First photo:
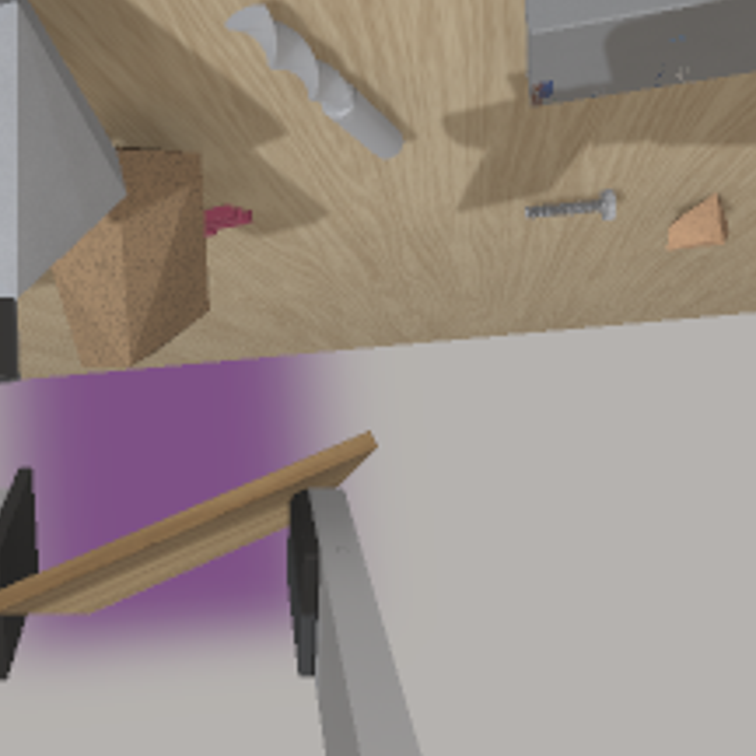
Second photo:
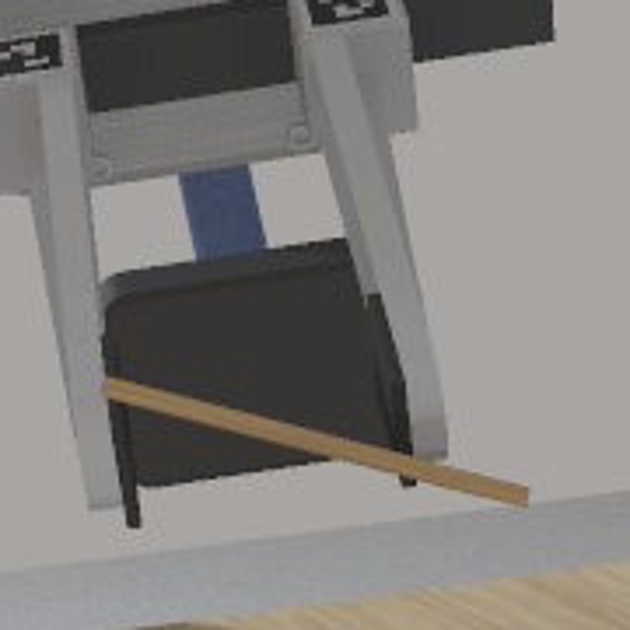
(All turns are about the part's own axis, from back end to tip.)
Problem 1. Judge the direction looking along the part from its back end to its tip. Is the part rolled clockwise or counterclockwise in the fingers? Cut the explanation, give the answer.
counterclockwise
